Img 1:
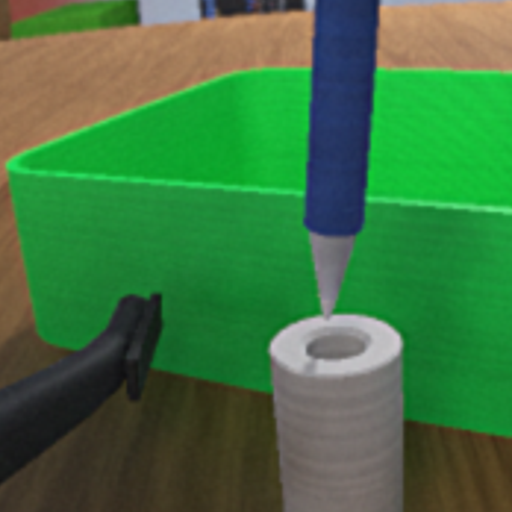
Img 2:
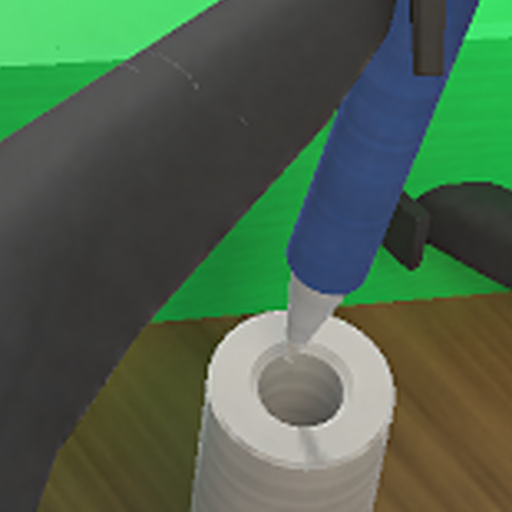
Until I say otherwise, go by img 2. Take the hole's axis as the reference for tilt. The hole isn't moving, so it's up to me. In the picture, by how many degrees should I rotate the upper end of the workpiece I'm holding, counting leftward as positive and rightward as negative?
8°

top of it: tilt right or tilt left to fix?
left

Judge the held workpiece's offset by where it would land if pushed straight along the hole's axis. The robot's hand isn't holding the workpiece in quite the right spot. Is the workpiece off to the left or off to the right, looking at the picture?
It's off to the left.

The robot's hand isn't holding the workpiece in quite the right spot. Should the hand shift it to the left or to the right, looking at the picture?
It should shift it to the right.

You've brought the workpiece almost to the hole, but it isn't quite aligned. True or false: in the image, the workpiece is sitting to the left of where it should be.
True
